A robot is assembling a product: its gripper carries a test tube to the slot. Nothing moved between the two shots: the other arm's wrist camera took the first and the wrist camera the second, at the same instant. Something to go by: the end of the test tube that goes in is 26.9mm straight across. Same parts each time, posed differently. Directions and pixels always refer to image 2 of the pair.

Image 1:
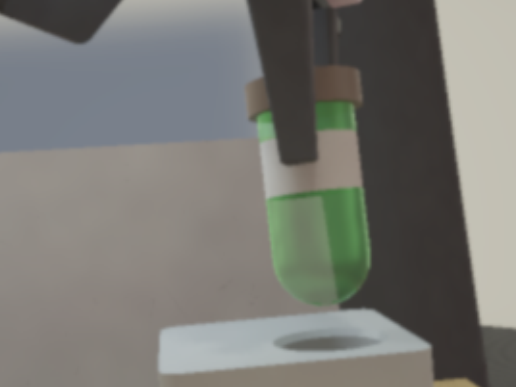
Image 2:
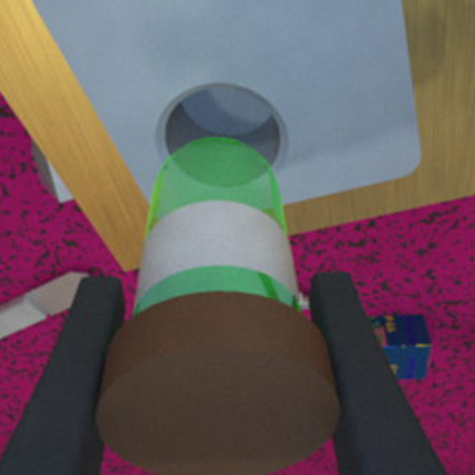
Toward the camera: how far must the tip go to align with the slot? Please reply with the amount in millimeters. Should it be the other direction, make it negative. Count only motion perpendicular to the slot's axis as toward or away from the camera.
-0.1

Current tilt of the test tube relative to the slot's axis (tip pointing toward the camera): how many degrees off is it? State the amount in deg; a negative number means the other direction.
-3
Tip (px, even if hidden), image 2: (216, 168)
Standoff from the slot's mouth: 10.0 mm

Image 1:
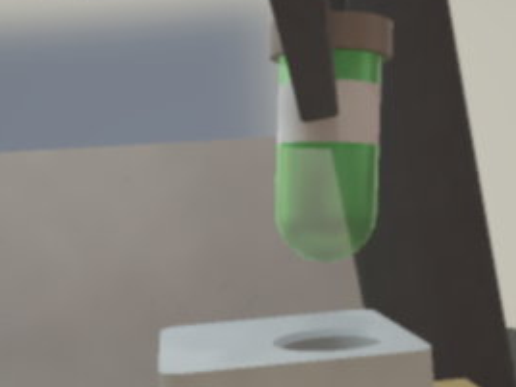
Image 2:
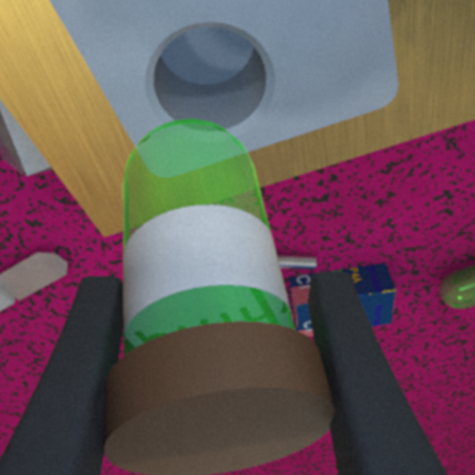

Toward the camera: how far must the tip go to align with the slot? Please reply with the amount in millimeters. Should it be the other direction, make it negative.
1.1

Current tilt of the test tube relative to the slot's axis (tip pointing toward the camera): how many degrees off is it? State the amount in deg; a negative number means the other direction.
6
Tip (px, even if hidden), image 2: (185, 144)
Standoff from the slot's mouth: 23.0 mm

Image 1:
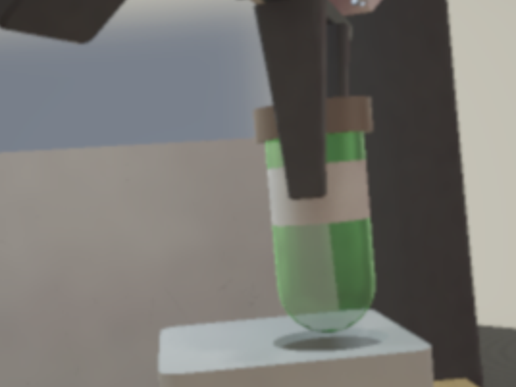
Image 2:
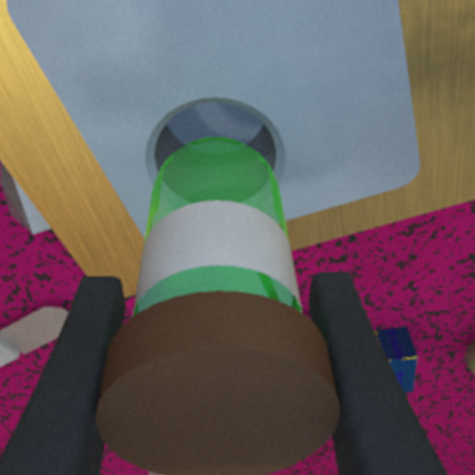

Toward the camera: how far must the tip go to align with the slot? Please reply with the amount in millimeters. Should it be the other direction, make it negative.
0.0

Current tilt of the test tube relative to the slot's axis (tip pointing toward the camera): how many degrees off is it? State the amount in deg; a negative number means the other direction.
0
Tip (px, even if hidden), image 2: (216, 168)
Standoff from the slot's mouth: 2.3 mm
